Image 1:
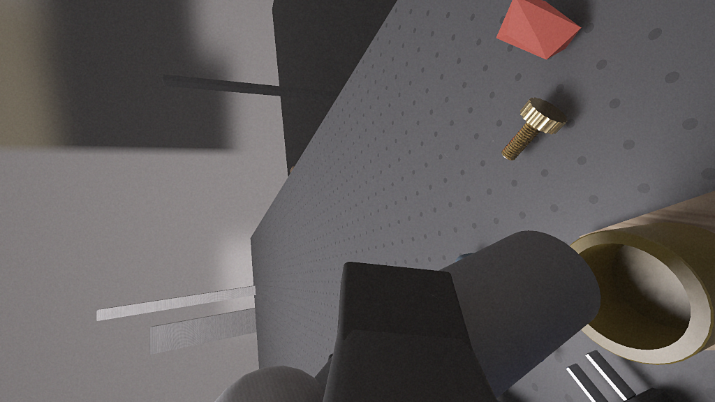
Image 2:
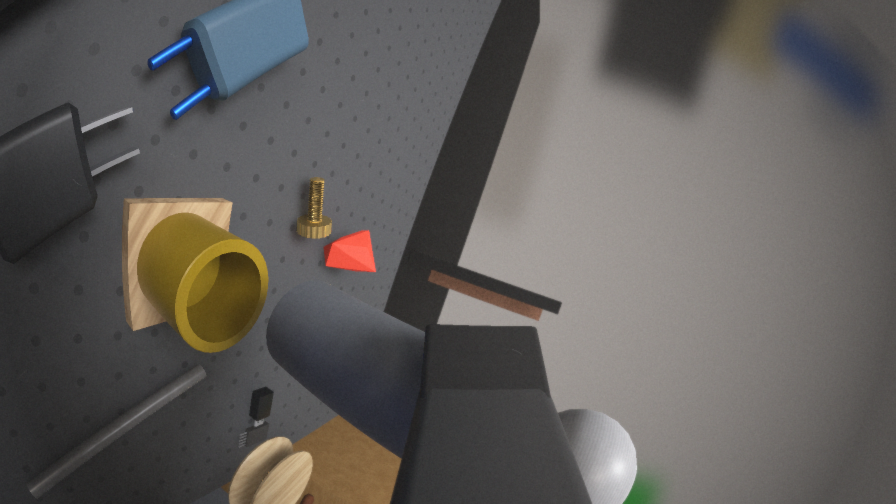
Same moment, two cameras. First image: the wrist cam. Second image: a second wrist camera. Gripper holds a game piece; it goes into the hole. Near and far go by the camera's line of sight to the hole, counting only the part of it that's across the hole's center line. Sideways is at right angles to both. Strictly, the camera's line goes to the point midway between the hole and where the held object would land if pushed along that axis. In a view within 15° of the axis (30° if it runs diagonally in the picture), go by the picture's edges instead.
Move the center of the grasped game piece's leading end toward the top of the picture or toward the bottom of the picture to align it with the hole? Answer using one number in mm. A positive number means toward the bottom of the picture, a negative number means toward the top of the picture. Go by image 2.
6.3
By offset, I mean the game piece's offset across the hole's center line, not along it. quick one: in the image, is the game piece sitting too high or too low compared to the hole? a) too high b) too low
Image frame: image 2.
a
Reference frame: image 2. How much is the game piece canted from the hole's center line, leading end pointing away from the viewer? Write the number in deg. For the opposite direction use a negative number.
12
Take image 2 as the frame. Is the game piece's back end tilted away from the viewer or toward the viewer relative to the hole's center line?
toward
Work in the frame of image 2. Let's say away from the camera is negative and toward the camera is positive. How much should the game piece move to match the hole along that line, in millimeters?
+6.7 mm
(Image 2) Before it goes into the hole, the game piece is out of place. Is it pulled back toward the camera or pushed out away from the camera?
Pushed out
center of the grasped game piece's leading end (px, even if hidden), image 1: x=543, y=277
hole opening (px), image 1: x=619, y=294
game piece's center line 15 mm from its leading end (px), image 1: x=508, y=299
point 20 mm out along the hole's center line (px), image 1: x=578, y=307
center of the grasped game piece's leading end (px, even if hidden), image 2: x=306, y=325
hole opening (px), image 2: x=226, y=299
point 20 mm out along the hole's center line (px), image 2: x=267, y=327
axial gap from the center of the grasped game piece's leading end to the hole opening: 26.9 mm
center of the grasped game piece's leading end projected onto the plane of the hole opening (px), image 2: x=248, y=290
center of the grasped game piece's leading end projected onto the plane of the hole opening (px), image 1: x=600, y=265
